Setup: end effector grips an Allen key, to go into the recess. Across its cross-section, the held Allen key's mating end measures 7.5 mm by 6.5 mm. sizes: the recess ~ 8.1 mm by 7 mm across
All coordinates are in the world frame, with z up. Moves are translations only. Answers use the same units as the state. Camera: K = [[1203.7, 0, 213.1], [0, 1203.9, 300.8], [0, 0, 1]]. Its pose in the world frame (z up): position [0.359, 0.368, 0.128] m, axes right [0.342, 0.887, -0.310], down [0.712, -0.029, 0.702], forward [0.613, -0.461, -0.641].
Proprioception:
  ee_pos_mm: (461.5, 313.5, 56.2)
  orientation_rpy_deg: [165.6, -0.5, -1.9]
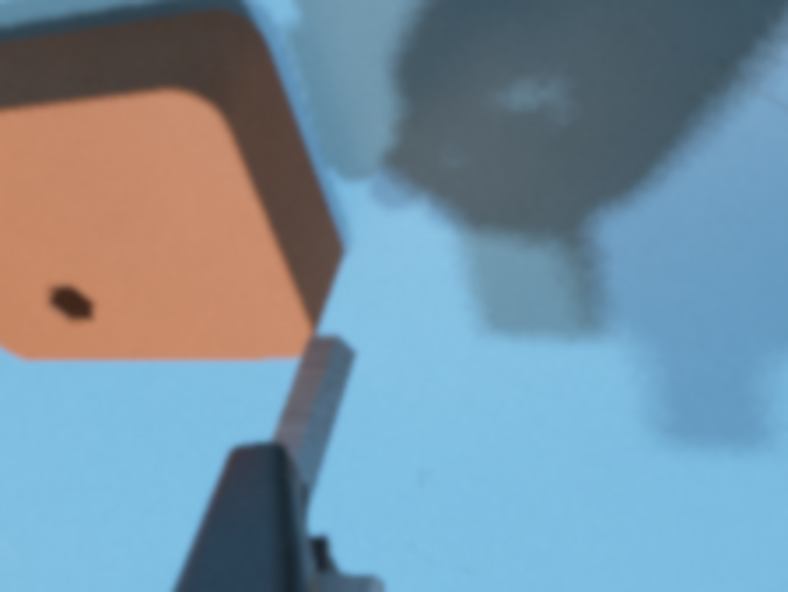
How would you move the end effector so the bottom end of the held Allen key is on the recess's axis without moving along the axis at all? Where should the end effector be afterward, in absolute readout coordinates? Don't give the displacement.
(460.7, 269.0, 56.2)
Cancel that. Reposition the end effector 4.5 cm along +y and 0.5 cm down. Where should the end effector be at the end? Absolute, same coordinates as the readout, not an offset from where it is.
(461.5, 358.5, 51.2)
